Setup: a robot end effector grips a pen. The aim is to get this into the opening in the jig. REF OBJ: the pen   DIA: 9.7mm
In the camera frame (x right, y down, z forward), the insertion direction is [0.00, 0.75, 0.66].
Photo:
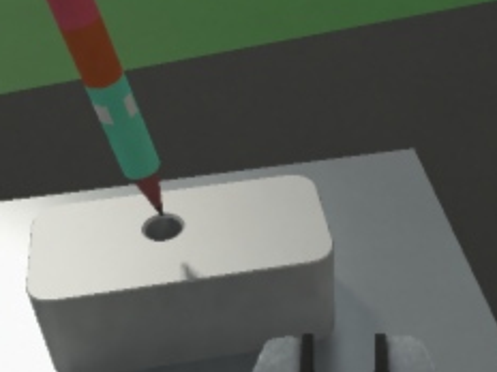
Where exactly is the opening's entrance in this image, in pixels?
[163, 227]
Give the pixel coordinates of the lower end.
[162, 215]
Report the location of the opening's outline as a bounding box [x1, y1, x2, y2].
[144, 215, 181, 239]
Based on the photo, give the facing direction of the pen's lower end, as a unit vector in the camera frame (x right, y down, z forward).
[0.15, 0.69, 0.71]
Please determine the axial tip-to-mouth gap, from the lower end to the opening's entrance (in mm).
10.2 mm
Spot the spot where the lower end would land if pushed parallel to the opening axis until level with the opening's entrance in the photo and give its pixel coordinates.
[167, 242]
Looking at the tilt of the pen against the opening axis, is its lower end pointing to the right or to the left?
Right
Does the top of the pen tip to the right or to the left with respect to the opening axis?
Left
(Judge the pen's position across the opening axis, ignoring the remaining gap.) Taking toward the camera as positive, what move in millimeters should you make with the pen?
-7.1 mm
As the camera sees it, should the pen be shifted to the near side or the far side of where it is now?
the far side
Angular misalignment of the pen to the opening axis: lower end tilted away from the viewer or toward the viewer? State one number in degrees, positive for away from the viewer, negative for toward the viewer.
2
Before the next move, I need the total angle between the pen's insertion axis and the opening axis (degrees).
9°
